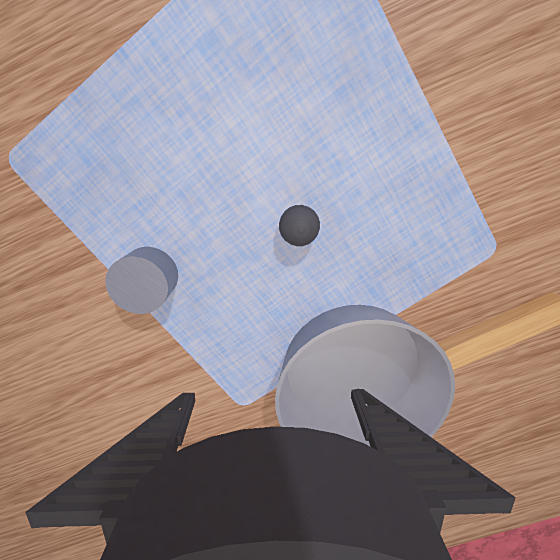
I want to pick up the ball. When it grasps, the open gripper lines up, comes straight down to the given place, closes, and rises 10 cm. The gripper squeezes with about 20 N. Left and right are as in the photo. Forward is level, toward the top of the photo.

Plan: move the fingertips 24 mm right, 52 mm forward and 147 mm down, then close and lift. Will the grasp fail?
No.

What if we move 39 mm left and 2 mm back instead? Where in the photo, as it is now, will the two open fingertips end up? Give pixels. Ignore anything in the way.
[108, 402] and [265, 399]

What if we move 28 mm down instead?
[206, 360] and [338, 358]
